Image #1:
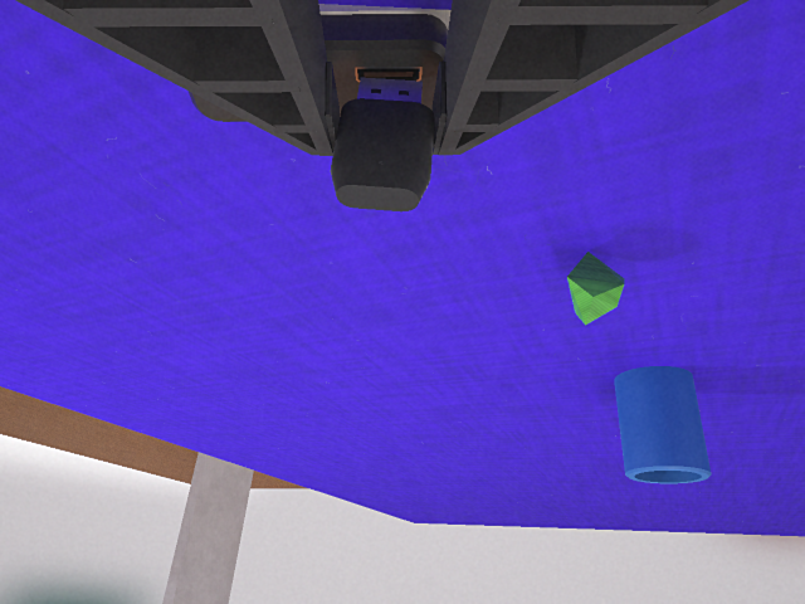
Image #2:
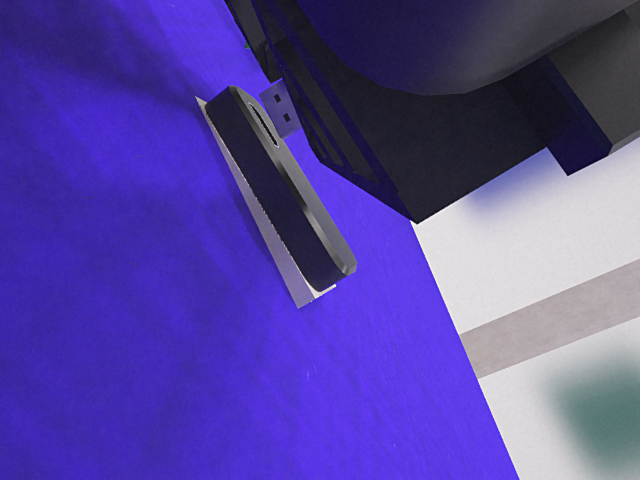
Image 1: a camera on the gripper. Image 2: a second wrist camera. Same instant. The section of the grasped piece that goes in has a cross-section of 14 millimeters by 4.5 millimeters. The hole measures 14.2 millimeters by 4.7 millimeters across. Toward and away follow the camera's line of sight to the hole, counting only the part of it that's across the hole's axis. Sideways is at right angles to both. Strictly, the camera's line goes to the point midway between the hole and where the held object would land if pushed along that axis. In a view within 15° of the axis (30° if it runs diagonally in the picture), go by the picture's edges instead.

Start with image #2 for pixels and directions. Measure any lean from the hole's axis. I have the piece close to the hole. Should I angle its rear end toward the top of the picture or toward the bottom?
Top
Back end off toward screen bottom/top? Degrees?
Toward screen bottom, 5°
